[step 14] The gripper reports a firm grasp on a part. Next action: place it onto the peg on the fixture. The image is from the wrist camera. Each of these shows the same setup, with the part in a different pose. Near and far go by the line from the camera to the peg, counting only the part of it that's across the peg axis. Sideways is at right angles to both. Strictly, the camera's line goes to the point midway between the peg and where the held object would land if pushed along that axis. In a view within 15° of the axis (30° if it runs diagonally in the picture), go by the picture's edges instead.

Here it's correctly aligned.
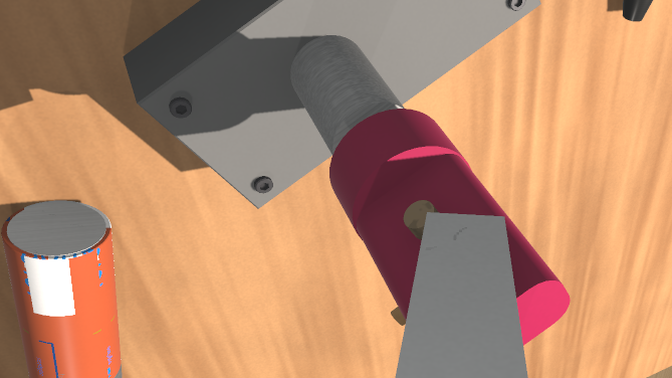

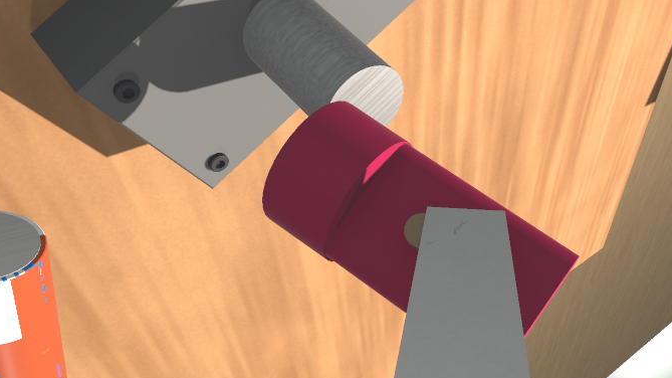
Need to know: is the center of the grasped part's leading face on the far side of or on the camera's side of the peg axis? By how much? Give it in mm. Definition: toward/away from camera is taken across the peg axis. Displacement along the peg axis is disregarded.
Camera's side, 8.2 mm
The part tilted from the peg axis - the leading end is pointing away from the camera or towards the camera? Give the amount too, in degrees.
Towards, 16 deg
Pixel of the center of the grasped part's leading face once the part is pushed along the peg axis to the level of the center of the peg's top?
(289, 138)
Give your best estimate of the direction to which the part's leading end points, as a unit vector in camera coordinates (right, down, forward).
[-0.82, -0.56, 0.13]

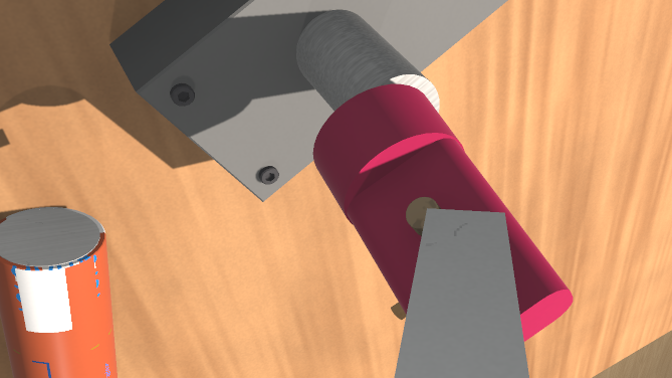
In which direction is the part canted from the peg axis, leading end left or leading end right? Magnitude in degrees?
Right, 7 deg
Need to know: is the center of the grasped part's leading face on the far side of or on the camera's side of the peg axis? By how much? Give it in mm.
Camera's side, 3.2 mm
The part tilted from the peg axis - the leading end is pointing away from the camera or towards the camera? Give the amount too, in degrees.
Towards, 9 deg
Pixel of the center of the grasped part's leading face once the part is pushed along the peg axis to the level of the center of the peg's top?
(367, 128)
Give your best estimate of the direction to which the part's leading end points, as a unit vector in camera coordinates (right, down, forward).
[-0.52, -0.75, 0.42]

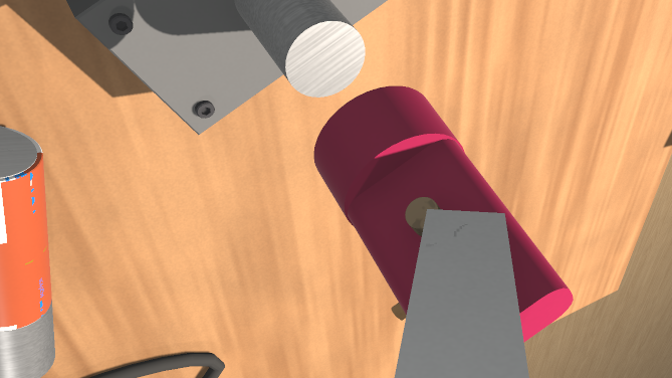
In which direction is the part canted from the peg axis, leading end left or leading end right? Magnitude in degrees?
Right, 3 deg
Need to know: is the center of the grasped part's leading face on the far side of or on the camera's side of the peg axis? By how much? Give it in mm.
Camera's side, 1.1 mm
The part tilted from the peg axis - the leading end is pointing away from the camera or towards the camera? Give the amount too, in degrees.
Towards, 5 deg
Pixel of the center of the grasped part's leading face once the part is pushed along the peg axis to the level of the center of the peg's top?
(316, 63)
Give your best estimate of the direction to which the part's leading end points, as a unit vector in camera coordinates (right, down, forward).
[-0.52, -0.74, 0.43]

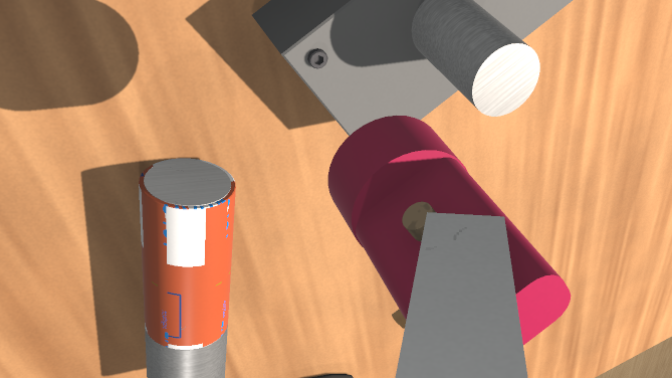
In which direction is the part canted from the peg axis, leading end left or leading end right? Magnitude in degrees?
Right, 1 deg
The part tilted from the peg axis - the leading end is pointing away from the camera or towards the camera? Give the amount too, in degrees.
Away, 4 deg
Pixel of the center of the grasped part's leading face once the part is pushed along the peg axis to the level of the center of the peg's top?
(365, 141)
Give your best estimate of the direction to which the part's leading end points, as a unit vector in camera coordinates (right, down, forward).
[-0.48, -0.61, 0.63]

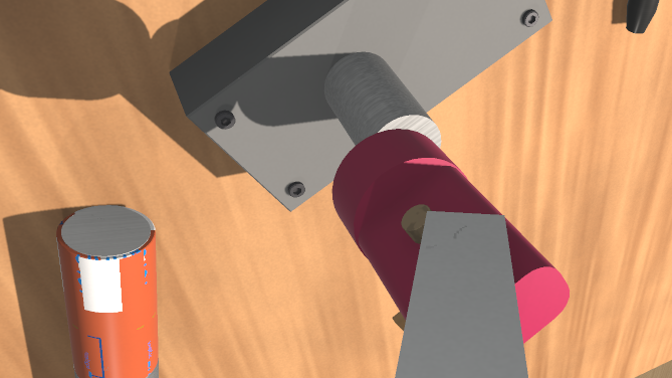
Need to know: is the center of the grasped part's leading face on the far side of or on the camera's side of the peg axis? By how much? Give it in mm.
Camera's side, 6.8 mm
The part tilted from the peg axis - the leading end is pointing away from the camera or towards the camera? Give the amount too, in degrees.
Away, 8 deg
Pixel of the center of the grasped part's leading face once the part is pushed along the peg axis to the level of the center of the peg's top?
(365, 146)
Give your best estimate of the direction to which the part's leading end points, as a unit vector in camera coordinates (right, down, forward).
[-0.46, -0.54, 0.70]

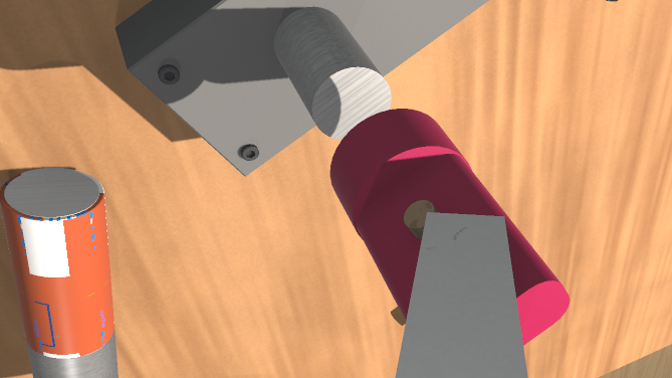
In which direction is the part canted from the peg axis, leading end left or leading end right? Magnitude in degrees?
0 deg
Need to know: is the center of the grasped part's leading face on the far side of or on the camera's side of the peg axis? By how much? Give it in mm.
Far side, 0.6 mm
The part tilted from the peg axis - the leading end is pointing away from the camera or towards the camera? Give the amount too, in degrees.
0 deg
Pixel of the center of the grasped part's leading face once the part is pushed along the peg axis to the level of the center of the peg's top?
(353, 107)
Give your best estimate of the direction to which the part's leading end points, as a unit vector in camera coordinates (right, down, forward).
[-0.46, -0.65, 0.61]

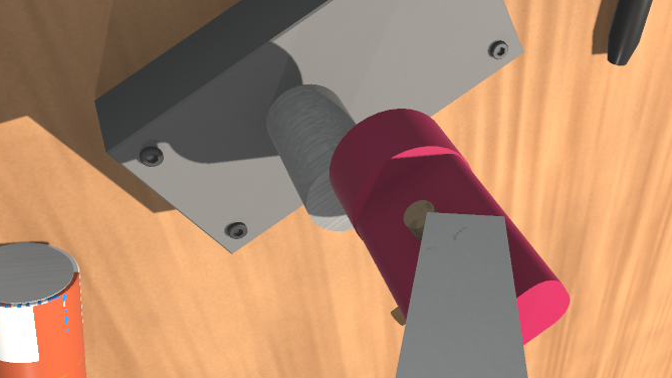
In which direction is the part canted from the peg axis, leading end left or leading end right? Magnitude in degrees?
0 deg
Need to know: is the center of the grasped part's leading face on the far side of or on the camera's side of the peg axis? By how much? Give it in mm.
Camera's side, 2.8 mm
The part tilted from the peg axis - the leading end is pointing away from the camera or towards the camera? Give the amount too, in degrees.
0 deg
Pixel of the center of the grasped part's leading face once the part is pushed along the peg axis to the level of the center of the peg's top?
(388, 161)
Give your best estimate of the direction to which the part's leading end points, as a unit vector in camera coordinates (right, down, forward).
[-0.46, -0.65, 0.61]
